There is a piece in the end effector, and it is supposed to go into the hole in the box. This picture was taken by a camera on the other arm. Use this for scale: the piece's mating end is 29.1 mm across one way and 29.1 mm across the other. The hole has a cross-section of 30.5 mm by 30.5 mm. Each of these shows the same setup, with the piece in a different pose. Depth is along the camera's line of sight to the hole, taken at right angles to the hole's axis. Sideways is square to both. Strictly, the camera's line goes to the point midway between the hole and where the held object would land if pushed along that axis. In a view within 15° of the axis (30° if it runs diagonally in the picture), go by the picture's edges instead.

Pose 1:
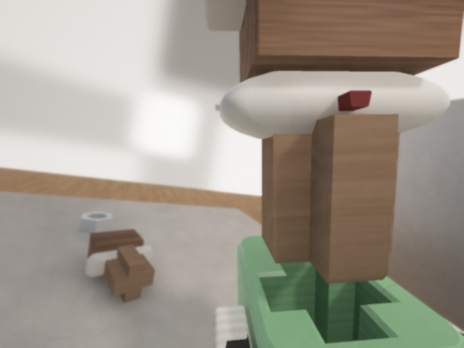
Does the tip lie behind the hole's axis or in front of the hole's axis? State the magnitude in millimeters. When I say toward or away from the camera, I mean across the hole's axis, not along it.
0.0 mm
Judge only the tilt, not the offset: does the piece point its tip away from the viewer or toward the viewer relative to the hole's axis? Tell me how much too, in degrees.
0°
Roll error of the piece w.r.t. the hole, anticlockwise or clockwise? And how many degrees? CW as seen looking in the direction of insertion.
0°

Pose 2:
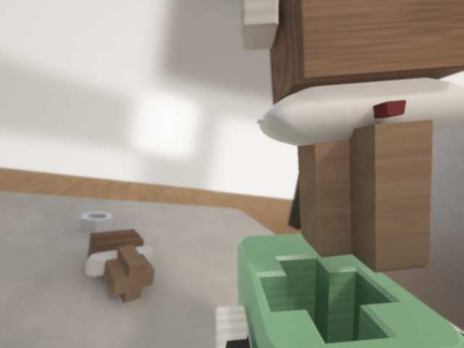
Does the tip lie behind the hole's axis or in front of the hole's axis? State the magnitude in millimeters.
behind, 10.7 mm
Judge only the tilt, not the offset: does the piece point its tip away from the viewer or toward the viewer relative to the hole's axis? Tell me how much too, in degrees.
away, 2°
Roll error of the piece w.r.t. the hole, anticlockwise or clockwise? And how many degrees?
clockwise, 2°

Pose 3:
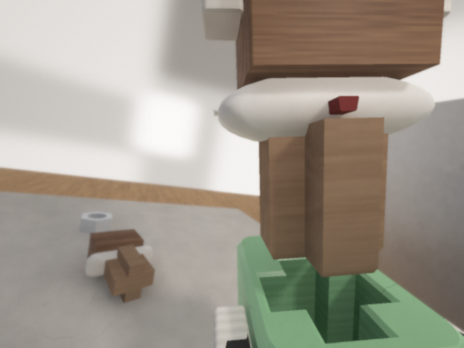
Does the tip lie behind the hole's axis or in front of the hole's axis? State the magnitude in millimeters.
behind, 2.3 mm
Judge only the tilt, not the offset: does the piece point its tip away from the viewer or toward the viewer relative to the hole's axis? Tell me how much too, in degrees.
0°
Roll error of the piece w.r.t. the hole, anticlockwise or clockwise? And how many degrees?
0°
